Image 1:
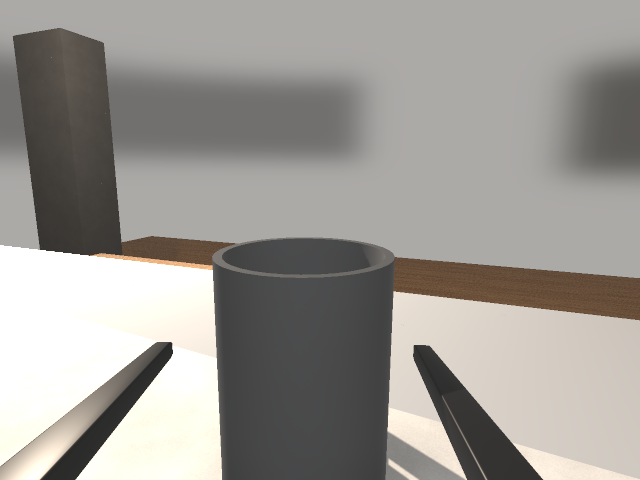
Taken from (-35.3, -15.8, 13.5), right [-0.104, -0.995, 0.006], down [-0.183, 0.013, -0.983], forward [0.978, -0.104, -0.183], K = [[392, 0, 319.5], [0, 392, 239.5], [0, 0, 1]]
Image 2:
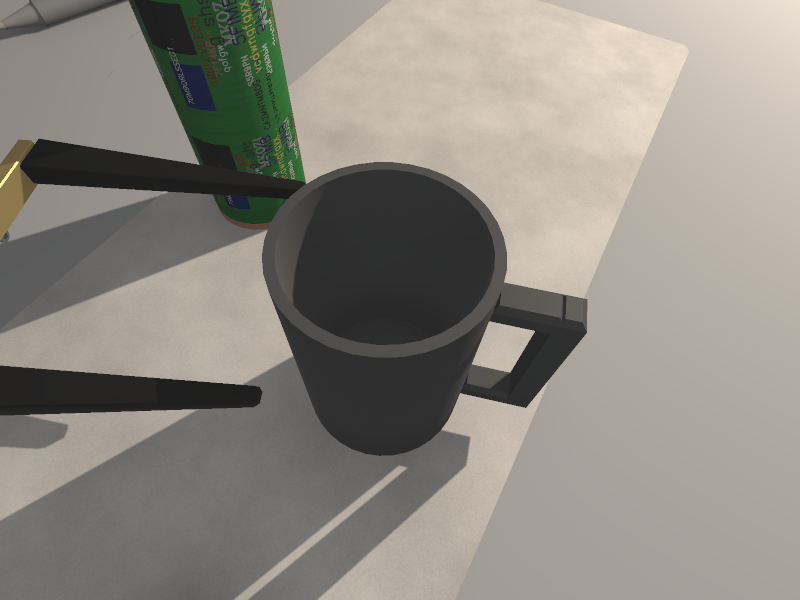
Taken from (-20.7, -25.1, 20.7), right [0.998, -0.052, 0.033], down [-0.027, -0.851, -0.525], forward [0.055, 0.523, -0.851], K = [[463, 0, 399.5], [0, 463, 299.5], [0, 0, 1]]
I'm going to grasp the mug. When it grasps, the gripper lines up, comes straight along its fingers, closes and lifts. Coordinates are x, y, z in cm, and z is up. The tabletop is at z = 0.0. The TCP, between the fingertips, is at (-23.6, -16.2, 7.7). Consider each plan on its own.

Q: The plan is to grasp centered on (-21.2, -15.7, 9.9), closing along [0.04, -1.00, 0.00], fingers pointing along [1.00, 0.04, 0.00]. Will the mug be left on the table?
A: Yes.

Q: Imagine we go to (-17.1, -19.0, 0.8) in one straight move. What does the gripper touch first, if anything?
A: The mug

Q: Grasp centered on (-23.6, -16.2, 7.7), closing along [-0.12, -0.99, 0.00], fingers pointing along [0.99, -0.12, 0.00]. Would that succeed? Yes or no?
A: No

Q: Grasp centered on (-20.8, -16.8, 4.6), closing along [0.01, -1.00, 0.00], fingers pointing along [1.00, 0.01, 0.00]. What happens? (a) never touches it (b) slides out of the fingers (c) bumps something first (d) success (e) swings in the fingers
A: d

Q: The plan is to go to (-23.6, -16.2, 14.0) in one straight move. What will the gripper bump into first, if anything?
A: Nothing
